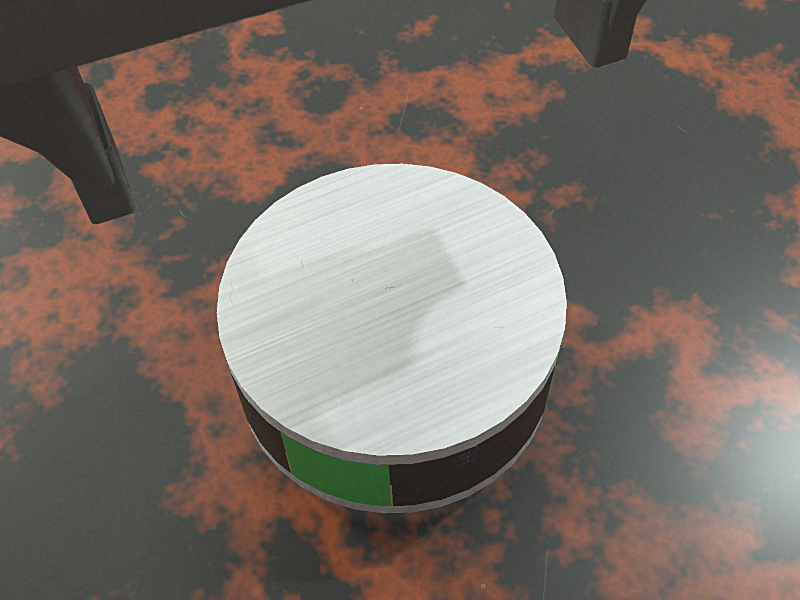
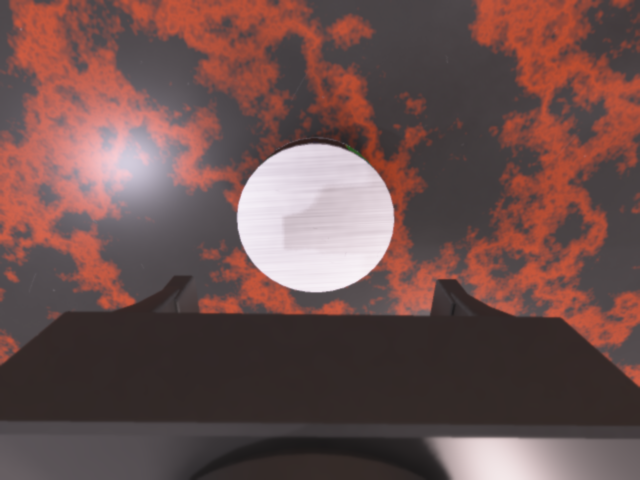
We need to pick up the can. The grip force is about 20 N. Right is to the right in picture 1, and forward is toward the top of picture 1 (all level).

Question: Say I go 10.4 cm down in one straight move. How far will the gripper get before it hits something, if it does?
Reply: About 8.8 cm
